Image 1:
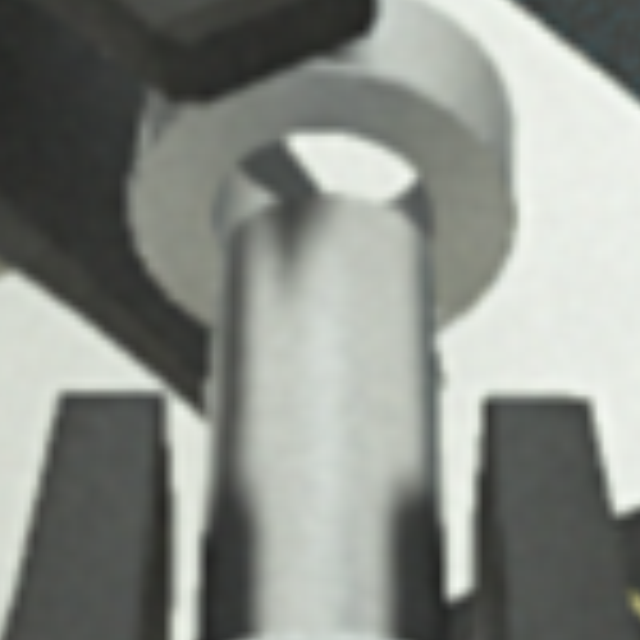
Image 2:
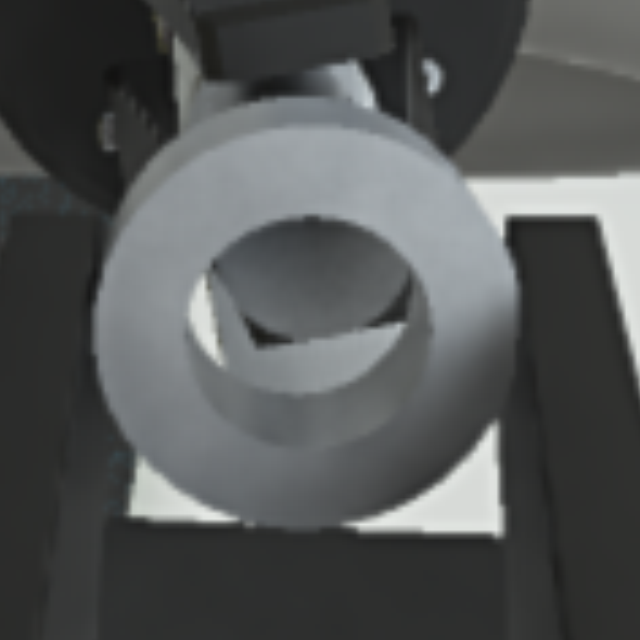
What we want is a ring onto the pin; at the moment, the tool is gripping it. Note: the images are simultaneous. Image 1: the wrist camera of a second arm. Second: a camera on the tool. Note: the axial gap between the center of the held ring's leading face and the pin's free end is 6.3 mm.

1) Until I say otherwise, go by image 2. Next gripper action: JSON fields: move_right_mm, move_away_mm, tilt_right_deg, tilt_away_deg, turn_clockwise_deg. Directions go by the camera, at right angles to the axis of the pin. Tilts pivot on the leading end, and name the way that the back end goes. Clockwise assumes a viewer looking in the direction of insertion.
{"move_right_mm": 1.6, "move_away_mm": -0.1, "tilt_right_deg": 0, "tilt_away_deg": 2, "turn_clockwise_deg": 0}
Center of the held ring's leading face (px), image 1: [322, 222]
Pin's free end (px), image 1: [325, 275]
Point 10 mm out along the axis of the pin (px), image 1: [327, 160]
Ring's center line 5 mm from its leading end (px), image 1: [326, 167]
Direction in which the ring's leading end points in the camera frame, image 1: [-0.04, 0.68, -0.73]
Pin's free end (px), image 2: [315, 247]
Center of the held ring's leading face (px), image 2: [299, 288]
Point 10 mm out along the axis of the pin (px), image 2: [332, 301]
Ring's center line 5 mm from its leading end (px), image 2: [304, 314]
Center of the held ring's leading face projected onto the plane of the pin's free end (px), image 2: [290, 255]
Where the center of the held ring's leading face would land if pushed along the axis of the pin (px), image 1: [322, 296]

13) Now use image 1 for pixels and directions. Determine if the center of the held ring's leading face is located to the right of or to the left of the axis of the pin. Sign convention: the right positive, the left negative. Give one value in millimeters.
0
